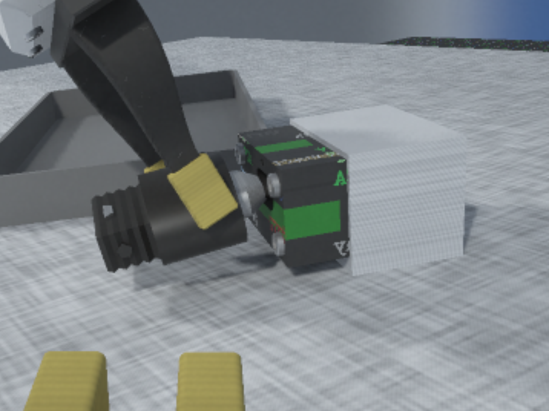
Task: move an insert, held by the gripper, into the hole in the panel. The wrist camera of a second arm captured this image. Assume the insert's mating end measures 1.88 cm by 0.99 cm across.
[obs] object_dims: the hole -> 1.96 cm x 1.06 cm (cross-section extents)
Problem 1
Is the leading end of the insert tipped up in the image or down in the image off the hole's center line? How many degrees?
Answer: Up, 6.4°
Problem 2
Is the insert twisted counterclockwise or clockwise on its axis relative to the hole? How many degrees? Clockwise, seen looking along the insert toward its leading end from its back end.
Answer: Clockwise, 9.0°
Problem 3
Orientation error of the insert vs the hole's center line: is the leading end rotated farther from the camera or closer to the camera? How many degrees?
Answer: Closer, 4.4°
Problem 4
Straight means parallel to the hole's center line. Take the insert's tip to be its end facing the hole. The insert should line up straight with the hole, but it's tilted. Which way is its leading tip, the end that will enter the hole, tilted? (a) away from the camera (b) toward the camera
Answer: b
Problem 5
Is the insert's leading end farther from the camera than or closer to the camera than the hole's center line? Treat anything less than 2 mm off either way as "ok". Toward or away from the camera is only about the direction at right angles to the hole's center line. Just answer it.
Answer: Closer
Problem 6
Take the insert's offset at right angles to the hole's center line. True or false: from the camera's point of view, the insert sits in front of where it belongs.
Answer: True
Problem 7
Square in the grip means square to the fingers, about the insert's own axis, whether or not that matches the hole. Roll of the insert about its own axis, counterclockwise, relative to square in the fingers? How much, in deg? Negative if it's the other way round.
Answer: -19.2
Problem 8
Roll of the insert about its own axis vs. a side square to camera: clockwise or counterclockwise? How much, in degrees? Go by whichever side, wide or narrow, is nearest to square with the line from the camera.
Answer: Clockwise, 26.7°
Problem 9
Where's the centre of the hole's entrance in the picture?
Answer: (264, 189)
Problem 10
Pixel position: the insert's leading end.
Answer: (261, 188)
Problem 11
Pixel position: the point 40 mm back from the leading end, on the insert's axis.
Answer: (126, 226)
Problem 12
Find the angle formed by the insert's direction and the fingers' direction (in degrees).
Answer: 73.1°
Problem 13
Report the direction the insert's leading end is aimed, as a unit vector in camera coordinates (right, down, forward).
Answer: [0.96, -0.28, 0.04]
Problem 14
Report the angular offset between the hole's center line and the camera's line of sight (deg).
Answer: 77.4°
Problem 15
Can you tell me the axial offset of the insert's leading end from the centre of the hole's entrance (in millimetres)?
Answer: 2.7 mm
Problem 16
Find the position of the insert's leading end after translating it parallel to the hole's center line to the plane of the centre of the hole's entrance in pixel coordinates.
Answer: (270, 186)
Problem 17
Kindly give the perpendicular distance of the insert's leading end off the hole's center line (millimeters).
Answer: 7.3 mm
